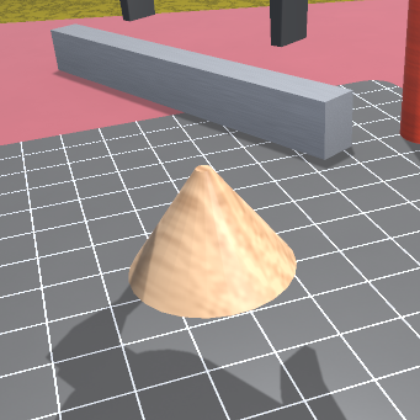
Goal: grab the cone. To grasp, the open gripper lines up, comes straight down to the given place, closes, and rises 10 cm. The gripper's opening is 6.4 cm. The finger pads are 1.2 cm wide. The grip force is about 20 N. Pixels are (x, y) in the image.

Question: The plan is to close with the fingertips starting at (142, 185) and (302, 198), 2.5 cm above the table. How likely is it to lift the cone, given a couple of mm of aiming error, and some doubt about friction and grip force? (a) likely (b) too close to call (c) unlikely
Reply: c
